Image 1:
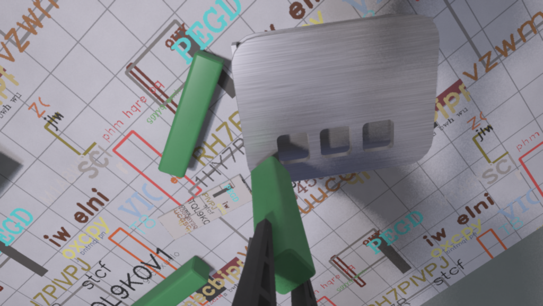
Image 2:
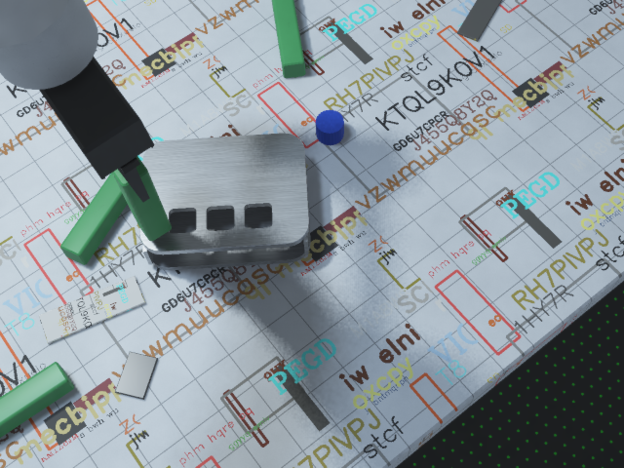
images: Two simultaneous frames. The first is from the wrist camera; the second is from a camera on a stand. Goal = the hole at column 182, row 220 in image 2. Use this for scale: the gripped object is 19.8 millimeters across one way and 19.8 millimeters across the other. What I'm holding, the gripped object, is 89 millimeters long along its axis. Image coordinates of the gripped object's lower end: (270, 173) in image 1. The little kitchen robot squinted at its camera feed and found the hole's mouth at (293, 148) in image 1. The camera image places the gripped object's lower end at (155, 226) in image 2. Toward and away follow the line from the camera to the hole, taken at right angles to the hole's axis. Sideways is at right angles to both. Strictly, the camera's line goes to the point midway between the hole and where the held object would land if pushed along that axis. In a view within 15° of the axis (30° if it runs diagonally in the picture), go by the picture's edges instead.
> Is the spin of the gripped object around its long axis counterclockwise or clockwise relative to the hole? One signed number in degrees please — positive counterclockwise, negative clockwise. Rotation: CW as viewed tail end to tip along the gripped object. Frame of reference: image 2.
+32.3
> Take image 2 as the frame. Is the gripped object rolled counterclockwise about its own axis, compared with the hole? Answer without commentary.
yes
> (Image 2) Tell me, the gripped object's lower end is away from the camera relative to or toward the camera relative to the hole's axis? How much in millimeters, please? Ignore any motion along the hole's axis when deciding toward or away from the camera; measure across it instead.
toward, 3 mm
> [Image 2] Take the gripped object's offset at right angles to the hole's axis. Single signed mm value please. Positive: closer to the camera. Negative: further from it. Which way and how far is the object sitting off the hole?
3
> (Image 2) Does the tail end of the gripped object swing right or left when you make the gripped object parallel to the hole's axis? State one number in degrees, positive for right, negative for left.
+0.8
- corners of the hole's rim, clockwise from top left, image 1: (276, 136), (308, 131), (310, 160), (279, 165)
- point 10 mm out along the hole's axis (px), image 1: (295, 154)
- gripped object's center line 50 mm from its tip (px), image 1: (277, 218)
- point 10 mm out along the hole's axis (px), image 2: (180, 214)
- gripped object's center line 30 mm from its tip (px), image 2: (146, 208)
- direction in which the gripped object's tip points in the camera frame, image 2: [0.03, 0.42, 0.91]
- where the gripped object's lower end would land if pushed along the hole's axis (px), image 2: (158, 233)
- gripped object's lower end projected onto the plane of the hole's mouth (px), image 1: (268, 165)
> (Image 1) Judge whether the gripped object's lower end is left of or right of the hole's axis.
left
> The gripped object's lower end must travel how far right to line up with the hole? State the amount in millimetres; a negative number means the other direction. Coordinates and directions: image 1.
+19
